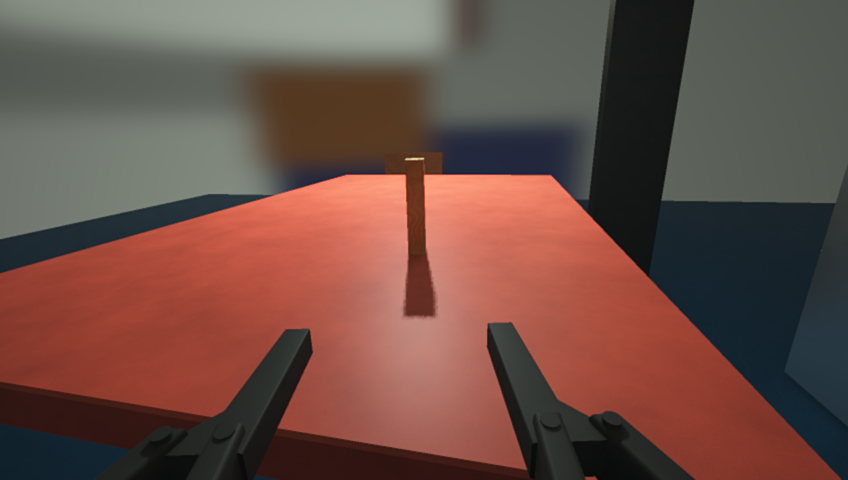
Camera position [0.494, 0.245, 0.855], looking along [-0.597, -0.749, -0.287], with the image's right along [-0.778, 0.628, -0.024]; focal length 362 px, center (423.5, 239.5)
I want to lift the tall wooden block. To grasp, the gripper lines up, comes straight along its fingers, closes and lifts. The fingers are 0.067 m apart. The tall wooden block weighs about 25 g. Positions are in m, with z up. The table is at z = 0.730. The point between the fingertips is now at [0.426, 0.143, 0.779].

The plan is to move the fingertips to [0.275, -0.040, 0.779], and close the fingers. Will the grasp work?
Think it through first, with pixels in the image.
Open fingertips: [384, 210] and [450, 208]
Their height above the table: 0.049 m
Way in: clear.
Between the pads: nothing. They close 0.004 m short of it.
Answer: No.

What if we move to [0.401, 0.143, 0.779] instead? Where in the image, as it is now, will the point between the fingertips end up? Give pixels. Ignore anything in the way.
[447, 317]

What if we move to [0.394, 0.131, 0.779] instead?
[440, 302]
